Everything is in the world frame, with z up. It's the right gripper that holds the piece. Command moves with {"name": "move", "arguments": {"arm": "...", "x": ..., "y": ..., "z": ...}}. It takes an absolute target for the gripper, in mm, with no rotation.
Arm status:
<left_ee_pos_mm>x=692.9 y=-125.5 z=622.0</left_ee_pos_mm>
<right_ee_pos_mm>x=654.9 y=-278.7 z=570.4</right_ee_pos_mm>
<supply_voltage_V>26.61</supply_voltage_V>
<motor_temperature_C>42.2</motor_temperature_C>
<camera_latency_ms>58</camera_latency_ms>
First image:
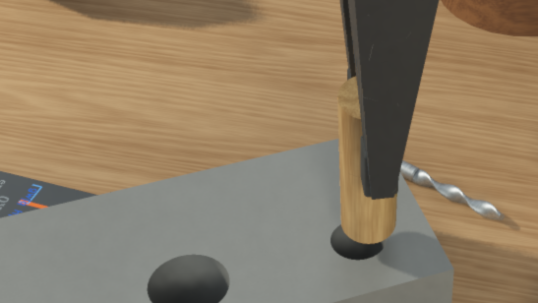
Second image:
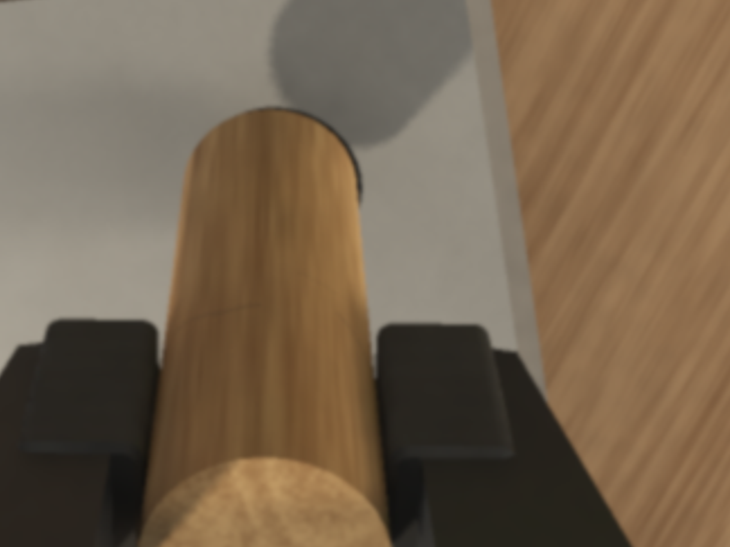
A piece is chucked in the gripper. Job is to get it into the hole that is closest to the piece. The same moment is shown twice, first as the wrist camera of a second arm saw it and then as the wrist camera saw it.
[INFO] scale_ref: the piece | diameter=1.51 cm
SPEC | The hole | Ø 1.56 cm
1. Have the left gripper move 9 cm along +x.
{"name": "move", "arguments": {"arm": "left", "x": 782.9, "y": -125.5, "z": 622.0}}
